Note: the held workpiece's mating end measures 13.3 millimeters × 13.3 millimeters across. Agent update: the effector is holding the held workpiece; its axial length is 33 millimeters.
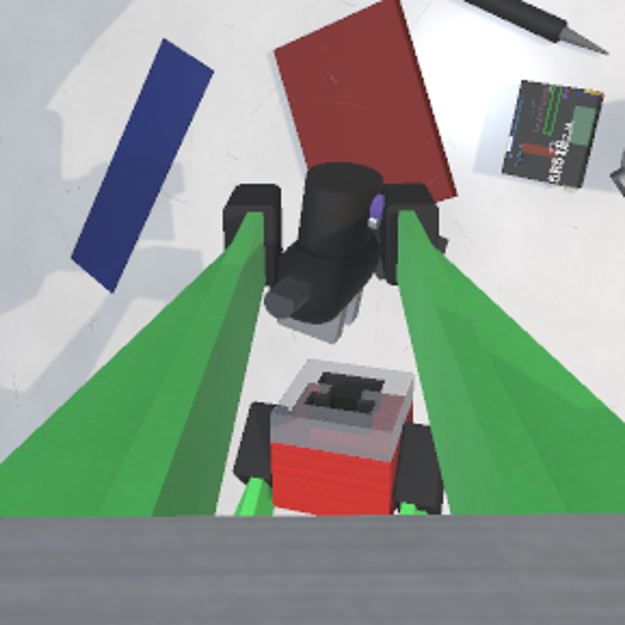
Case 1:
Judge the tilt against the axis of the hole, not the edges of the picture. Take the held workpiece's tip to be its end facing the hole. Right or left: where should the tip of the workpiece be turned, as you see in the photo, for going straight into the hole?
right

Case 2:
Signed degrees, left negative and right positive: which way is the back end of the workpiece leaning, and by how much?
+10.3°

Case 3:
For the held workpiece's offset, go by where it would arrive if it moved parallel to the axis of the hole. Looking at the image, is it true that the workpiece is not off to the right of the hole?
Yes

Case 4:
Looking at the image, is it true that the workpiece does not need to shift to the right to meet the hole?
No

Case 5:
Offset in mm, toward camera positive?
4.6 mm

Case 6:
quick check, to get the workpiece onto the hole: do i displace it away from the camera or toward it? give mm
away from the camera, 4.6 mm

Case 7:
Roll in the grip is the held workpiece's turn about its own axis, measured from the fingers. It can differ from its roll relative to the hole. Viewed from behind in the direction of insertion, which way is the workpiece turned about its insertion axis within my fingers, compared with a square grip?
Clockwise

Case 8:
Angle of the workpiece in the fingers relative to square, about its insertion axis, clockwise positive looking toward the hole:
+22.5°

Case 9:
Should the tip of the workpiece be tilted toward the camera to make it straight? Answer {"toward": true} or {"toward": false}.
{"toward": true}

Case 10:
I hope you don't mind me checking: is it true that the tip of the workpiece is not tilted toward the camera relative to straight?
Yes

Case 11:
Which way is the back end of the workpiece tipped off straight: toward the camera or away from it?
The back end is tipped toward the camera.
